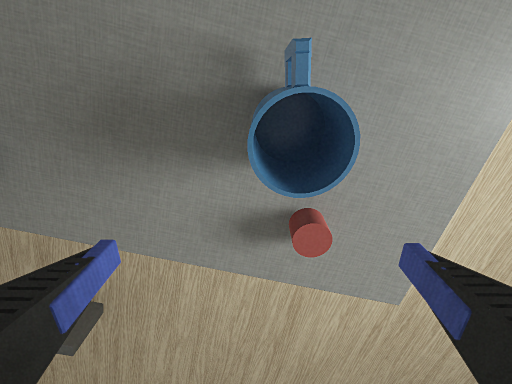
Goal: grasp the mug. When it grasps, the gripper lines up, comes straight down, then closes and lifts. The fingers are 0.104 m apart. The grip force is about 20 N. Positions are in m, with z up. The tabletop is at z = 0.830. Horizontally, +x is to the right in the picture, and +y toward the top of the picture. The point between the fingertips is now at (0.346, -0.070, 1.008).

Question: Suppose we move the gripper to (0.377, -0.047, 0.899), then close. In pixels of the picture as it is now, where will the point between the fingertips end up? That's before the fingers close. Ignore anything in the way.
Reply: (302, 136)

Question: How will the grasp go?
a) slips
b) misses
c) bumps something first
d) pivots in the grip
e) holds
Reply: e
